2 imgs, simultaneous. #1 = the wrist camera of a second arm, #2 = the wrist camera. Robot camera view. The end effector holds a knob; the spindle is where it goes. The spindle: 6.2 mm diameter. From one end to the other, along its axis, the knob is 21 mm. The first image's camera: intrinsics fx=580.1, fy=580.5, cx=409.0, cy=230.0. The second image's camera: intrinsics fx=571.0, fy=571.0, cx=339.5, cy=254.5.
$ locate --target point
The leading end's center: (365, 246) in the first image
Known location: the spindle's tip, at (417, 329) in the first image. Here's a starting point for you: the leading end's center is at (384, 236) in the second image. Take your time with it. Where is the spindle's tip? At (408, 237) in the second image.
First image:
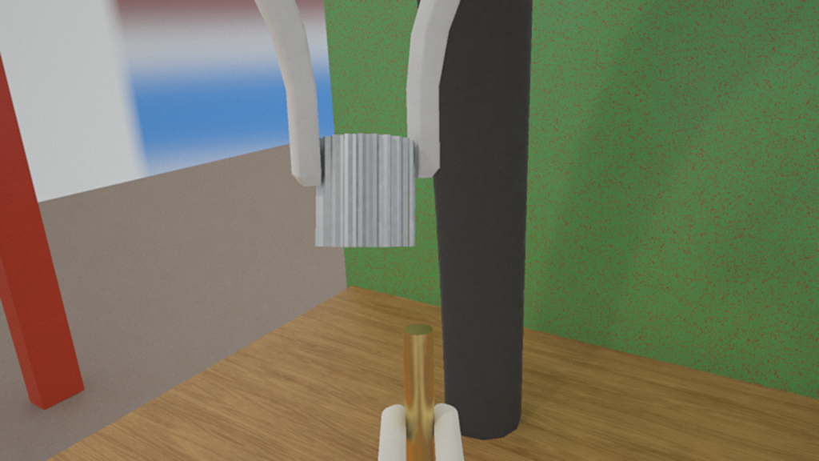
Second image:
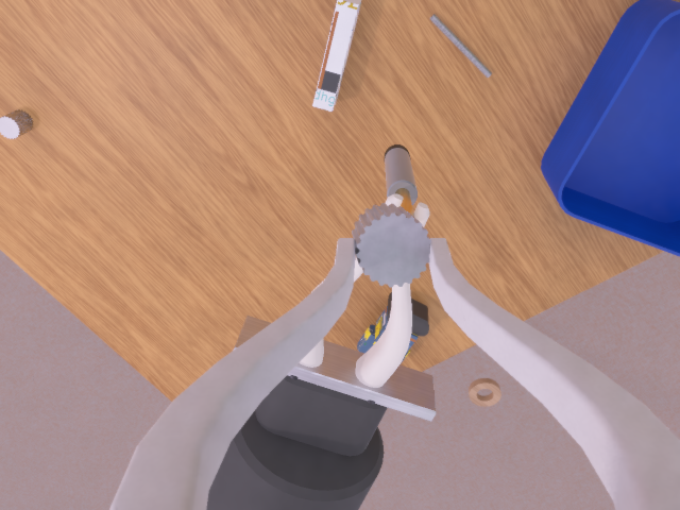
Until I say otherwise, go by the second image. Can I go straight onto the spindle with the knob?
No. Swing the knob's tail end 7 degrees left and 11 degrees away from the camera, pivoting on its leading end. Shift the knob 7 mm right and 8 mm away from the camera. Then slide it straight on.
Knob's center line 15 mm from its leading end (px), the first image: (365, 172)
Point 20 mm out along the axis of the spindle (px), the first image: (415, 232)
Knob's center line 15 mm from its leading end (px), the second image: (391, 246)
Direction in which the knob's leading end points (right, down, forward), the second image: [-0.04, -0.21, 0.98]
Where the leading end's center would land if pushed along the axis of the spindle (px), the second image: (383, 216)
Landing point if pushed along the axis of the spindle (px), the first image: (368, 322)
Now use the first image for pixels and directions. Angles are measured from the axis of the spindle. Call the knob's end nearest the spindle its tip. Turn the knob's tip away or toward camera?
away
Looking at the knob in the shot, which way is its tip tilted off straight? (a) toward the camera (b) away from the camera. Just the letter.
a
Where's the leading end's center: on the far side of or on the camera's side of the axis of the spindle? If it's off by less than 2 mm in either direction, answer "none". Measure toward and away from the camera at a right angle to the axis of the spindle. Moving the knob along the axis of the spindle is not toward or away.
Far side
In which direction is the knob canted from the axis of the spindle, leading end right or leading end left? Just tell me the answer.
Left
